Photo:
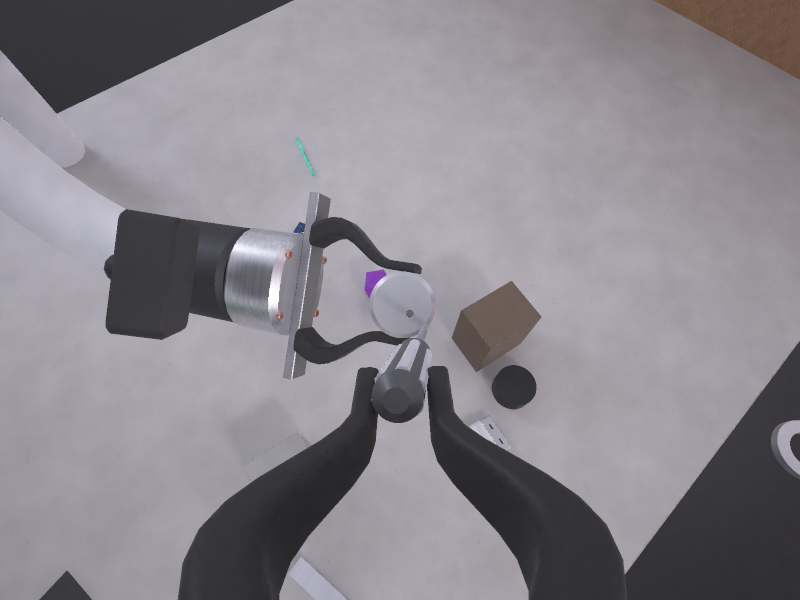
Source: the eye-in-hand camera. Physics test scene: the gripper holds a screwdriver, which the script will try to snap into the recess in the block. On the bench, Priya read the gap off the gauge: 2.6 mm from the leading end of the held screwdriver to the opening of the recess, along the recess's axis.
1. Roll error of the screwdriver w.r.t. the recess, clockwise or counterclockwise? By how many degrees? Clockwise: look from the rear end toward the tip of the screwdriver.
Can't tell exactly from this view: somewhere between 32° clockwise and 2° counterclockwise. I'd look again from closer, or from another side.

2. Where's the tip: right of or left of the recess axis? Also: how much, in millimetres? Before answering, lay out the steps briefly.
Tip at [425, 326], recess at [409, 313]
Gap along the axis ≈ 2.6 mm
Pushed straight in, it lands at [425, 325]
Its miss has a component of 15.6 px right
Scale that way ≈ 1.91 px/mm
Offset = 15.6 / 1.91 = 8.2 mm
Answer: Right, 8.2 mm

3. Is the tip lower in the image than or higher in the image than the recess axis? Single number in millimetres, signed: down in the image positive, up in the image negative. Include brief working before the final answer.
Tip at [425, 326], recess at [409, 313]
Gap along the axis ≈ 2.6 mm
Pushed straight in, it lands at [425, 325]
Its miss has a component of 12.0 px down in the image
Scale that way ≈ 1.91 px/mm
Offset = 12.0 / 1.91 = 6.3 mm
Answer: 6.3

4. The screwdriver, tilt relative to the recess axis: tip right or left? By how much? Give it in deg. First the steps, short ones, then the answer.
Tip at [425, 326]
50 mm back along its center line: [420, 340]
If it were straight, that would be at [425, 339]
The difference has a component of 5.3 px left
At about 2.49 px/mm, that's 5.3 / 2.49 = 2.1 mm
Its rear end leans asin(2.1 / 50) = 2° that way, so its tip points right
Answer: Right, 2°
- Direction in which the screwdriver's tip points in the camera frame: [0.10, -0.05, 0.99]
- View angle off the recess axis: 5°
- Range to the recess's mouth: 22.8 cm
